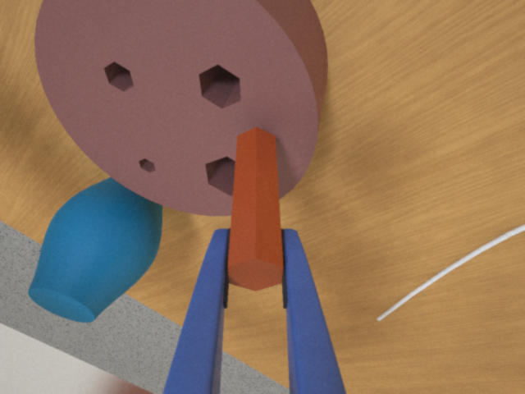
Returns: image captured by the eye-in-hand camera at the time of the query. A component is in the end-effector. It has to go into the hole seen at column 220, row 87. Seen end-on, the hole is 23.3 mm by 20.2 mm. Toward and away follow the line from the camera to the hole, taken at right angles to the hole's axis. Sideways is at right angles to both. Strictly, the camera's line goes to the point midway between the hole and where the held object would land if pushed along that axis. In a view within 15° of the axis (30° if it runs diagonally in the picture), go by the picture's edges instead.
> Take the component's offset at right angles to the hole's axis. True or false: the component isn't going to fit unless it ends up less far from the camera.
True
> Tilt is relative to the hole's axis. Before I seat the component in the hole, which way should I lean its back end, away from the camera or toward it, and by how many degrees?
Away from the camera, by 5.3 degrees.
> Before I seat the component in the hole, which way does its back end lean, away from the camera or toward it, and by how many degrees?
Toward the camera, by 5.3 degrees.
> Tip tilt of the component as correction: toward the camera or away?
As correction, the tip should be tilted 5.3° toward the camera.
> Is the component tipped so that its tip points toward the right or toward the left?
Its tip points toward the left.
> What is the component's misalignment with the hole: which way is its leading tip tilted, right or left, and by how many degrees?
Left, 11.4 degrees
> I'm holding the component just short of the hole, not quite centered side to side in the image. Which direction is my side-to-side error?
Rightward.
